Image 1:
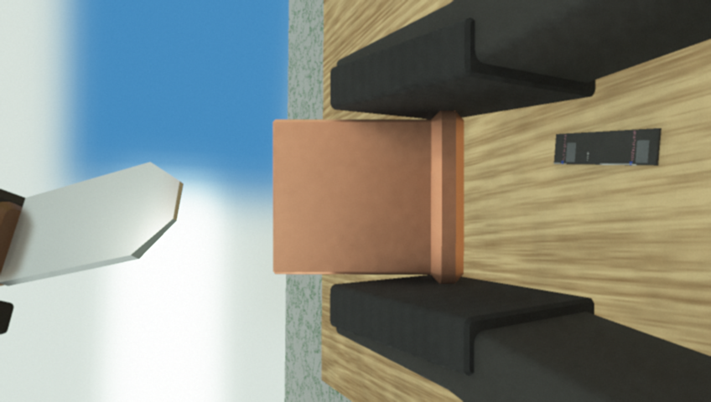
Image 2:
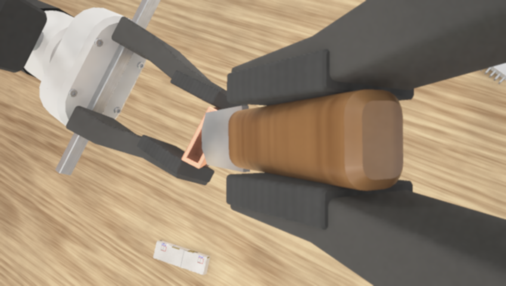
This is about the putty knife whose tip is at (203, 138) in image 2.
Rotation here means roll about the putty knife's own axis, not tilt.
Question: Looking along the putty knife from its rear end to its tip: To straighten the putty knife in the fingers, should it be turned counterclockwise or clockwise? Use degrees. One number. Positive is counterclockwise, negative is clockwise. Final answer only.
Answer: -2
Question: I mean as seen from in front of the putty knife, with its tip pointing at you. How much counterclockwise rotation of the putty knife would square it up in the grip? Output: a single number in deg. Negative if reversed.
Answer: +2
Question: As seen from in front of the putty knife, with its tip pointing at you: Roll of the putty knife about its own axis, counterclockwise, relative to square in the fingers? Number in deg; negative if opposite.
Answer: -2
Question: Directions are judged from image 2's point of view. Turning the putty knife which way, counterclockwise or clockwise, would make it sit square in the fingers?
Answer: Clockwise
